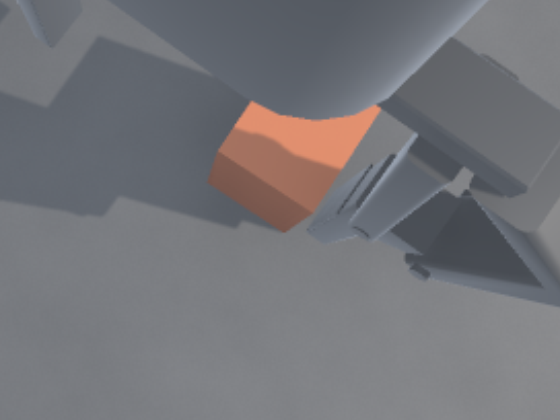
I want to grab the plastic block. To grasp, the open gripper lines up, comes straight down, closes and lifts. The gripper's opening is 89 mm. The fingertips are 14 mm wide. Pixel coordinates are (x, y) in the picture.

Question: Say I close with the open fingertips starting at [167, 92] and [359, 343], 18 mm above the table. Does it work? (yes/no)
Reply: no
